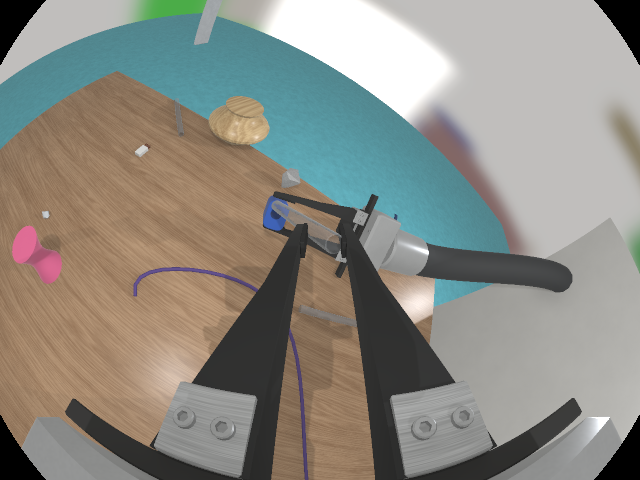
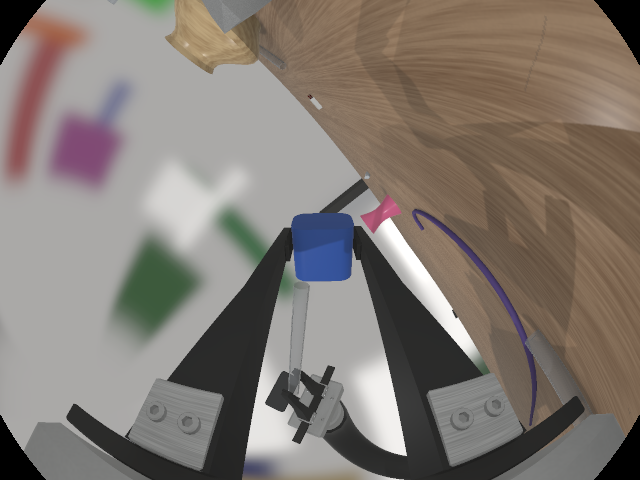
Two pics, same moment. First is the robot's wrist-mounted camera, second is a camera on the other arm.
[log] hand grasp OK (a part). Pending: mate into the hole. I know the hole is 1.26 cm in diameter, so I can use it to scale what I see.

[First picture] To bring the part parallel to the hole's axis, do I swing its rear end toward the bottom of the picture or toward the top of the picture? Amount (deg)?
Down, 4°
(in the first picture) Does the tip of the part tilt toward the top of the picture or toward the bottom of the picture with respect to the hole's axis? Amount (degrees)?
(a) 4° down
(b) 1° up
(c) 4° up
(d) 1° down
a
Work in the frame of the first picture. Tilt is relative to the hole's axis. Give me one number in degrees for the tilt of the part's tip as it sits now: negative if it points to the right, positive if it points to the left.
+10°
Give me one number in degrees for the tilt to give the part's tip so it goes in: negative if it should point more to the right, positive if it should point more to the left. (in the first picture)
-10°
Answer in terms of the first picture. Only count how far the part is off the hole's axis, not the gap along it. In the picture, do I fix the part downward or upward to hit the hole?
Fix it downward in the picture.
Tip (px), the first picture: (276, 205)
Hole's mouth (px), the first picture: (276, 213)
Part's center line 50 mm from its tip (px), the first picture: (290, 214)
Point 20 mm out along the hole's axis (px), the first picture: (277, 219)
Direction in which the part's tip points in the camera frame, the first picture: [-0.40, -0.29, 0.87]
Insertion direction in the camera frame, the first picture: [-0.24, -0.37, 0.90]
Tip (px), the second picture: (301, 285)
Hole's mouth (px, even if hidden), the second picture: (319, 269)
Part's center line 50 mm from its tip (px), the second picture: (297, 339)
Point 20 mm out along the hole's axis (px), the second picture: (320, 294)
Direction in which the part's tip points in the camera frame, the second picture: [0.11, -0.94, -0.32]
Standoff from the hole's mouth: 16.0 mm
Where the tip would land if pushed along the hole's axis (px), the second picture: (300, 265)
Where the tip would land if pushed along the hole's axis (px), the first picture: (275, 202)
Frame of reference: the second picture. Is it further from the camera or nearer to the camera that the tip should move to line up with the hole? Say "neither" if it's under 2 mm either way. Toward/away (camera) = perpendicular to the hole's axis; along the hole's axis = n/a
Nearer
